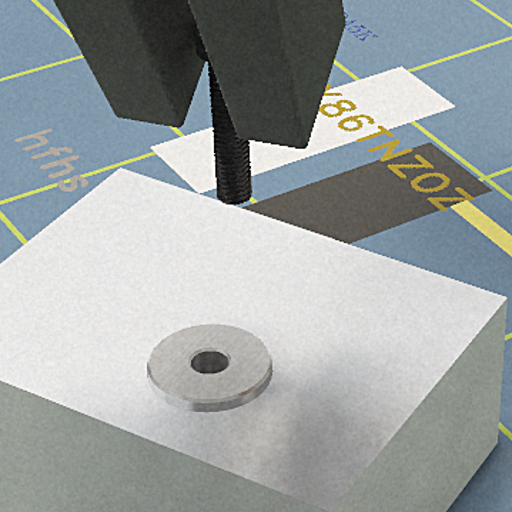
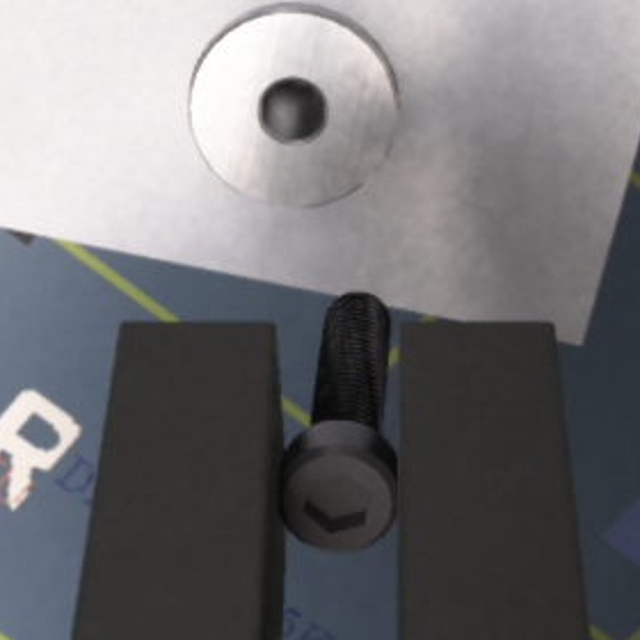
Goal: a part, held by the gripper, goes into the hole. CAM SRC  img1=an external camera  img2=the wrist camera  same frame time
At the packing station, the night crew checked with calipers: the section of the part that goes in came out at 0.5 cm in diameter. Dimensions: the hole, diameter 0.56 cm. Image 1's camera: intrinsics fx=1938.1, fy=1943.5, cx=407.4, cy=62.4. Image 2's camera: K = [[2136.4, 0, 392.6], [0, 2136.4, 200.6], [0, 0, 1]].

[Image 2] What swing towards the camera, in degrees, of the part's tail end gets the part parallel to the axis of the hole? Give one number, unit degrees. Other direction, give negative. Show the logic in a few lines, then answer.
Leading end at (358, 319)
20 mm back along its center line: (343, 450)
If it were straight, that would be at (353, 445)
The difference has a component of 5.7 px further from the camera
At about 13.75 px/mm, that's 5.7 / 13.75 = 0.4 mm
Its tail end leans asin(0.4 / 20) = 1° that way, so its leading end points nearer to the camera
=> 1
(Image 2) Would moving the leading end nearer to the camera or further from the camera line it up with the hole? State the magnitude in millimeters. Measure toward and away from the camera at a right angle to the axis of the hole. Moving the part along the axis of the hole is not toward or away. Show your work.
Image 2: leading end at (358, 319), hole at (293, 111)
Image 1: leading end at (234, 195), hole at (209, 360)
Let g be the gap along the axis, d the offset away from image 2's camera, and s the offset to the right in image 2
s ≈ 6.6 mm
In image 2 it looks 14.5 mm out along the axis: 0.32 g + 0.95 d - 0.05 s = 14.5
In image 1 it looks 22.2 mm out along the axis: 0.78 g - 0.55 d - 0.28 s = 22.2
Solving: g = 33.8 mm, d = 4.2 mm
=> Nearer, 4.2 mm
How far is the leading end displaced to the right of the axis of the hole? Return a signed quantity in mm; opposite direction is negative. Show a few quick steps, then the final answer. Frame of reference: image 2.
Leading end at (358, 319), hole at (293, 111)
Gap along the axis ≈ 33.7 mm
Pushed straight in, it lands at (363, 164)
Its miss has a component of 75.2 px to the right
Scale that way ≈ 11.37 px/mm
Offset = 75.2 / 11.37 = 6.6 mm
=> 6.6
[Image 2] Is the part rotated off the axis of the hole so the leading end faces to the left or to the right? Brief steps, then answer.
Leading end at (358, 319)
20 mm back along its center line: (343, 450)
If it were straight, that would be at (353, 445)
The difference has a component of 9.7 px to the left
At about 15.39 px/mm, that's 9.7 / 15.39 = 0.6 mm
Its tail end leans asin(0.6 / 20) = 2° that way, so its leading end points to the right
=> Right
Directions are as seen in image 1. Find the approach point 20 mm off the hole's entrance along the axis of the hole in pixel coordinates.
(206, 250)
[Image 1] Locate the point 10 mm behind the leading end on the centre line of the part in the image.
(230, 134)
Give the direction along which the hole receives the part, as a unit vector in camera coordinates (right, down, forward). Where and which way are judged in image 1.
[-0.03, 0.87, 0.49]
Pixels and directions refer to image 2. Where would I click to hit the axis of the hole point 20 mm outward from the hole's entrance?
(281, 192)
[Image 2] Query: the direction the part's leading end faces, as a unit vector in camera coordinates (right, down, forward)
[0.03, -0.37, 0.93]
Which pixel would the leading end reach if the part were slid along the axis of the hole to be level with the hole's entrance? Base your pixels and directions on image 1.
(237, 388)
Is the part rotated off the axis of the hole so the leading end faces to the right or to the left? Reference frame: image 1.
Right
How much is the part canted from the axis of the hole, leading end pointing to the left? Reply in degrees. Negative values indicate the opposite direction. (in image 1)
-2
